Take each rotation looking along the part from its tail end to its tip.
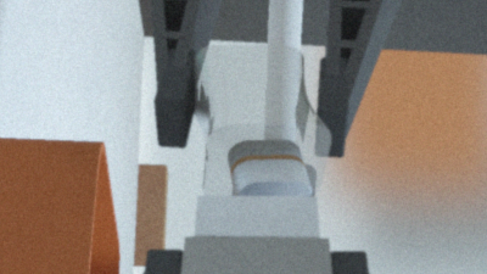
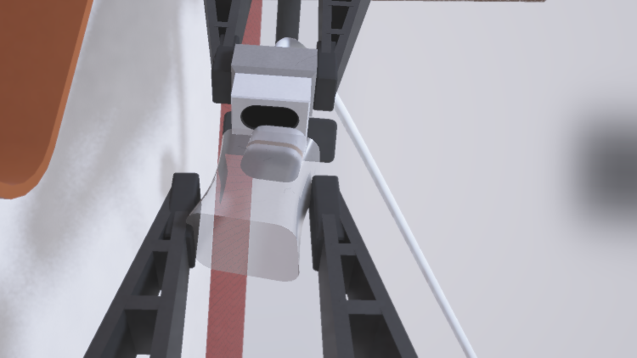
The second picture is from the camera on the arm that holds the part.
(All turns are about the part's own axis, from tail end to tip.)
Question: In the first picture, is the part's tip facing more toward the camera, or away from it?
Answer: Toward

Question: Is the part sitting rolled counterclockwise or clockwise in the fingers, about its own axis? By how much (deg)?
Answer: Counterclockwise, 6 degrees
